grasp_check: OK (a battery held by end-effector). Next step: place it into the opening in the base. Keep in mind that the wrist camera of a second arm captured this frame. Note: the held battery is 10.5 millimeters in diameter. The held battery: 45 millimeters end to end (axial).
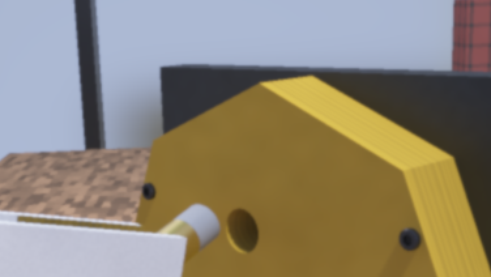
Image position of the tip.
(204, 221)
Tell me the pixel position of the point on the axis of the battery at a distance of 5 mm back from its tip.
(192, 230)
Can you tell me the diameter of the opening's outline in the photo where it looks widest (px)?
46
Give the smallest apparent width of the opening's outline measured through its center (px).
31
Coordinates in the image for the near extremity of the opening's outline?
(257, 226)
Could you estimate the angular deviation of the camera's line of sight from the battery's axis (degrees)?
48
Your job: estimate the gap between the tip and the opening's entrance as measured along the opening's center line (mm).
13.8
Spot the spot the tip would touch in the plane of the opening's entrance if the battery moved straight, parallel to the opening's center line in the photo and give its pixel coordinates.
(241, 212)
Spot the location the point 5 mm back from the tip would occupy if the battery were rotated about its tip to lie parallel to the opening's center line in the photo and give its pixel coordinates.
(190, 225)
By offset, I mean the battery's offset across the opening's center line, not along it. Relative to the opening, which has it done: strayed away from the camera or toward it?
toward
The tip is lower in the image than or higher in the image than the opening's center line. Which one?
Higher
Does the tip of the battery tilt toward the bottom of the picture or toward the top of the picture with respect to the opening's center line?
Up
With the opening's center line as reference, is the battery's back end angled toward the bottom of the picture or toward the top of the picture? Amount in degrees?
18 deg down
